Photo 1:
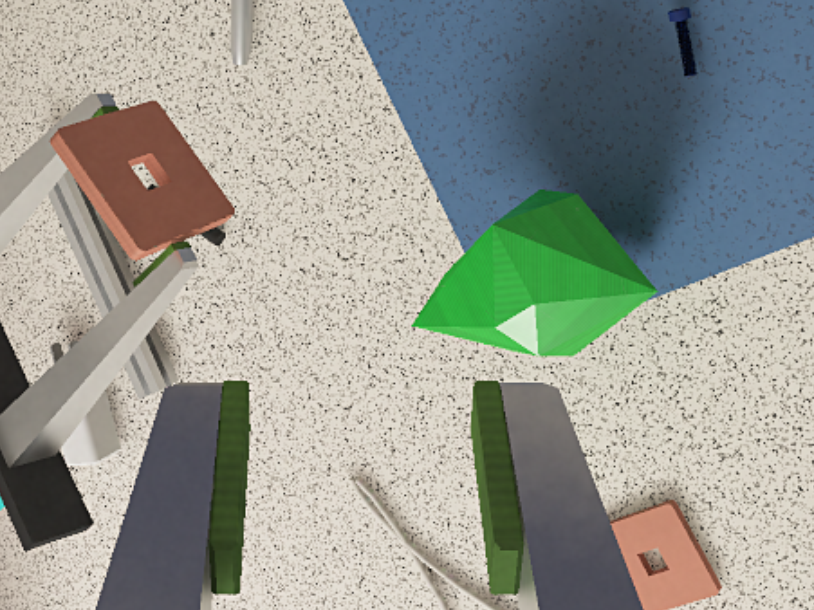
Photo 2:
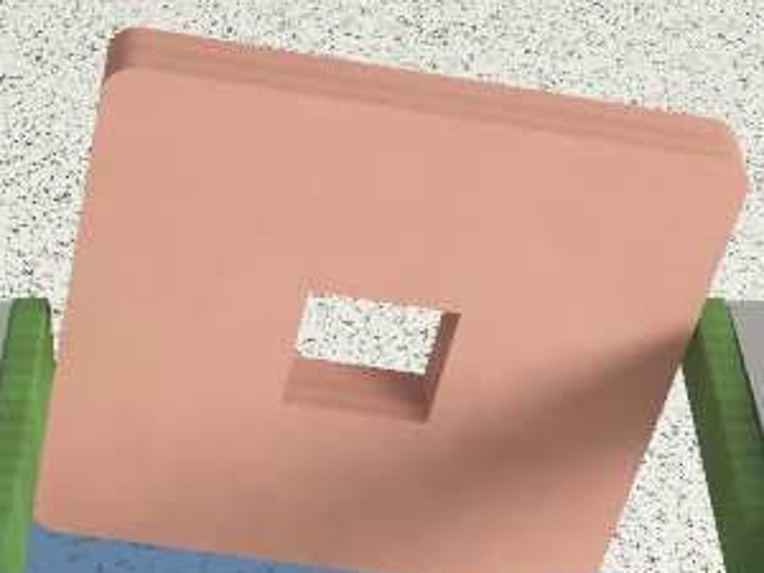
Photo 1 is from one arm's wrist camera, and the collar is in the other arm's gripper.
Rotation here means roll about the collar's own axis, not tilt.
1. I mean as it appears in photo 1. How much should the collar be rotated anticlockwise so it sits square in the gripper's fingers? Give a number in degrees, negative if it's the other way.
-11
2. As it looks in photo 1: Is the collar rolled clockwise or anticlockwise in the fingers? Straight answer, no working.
anticlockwise
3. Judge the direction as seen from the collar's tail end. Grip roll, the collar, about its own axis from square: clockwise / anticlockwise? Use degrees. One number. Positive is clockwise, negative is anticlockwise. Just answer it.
11
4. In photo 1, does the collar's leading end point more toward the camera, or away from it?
toward
